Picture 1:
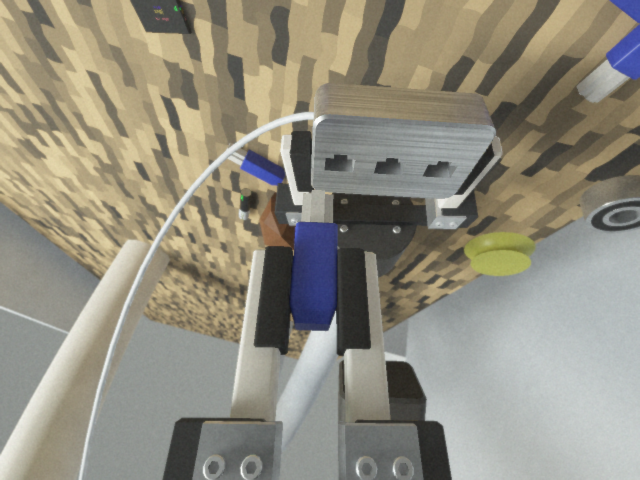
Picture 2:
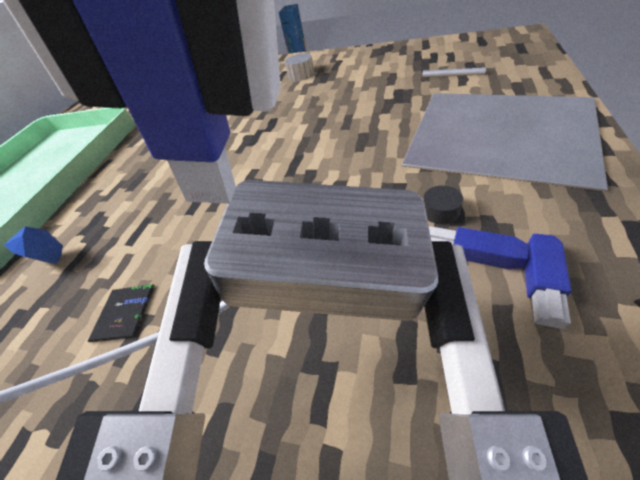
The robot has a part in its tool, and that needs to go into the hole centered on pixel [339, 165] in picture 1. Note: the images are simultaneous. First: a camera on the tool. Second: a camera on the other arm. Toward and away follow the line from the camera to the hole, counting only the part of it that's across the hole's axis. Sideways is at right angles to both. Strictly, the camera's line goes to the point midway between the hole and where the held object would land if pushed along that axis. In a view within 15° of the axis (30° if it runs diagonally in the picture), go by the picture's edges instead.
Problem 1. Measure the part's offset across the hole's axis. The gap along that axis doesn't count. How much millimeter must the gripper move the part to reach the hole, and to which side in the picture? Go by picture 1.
8.3 mm to the right
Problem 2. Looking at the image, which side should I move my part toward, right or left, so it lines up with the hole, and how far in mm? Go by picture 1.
Right, 8.3 mm
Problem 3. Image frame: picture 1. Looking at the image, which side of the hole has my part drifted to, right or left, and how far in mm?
Left, 8.3 mm
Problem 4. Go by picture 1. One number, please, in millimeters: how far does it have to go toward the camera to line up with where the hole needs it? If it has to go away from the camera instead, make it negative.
+2.8 mm
